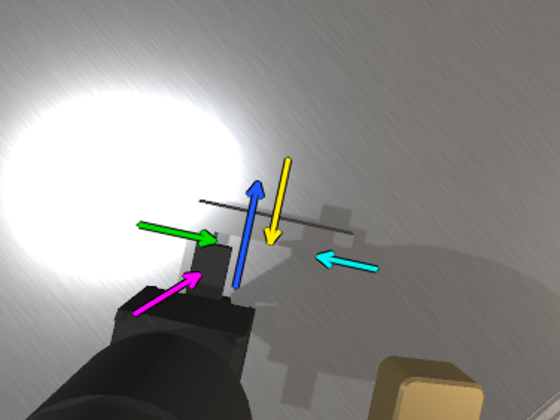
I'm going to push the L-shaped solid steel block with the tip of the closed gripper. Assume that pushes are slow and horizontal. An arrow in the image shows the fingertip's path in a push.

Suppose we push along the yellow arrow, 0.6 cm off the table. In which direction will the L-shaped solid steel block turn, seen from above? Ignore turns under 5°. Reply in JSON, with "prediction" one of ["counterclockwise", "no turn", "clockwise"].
{"prediction": "clockwise"}
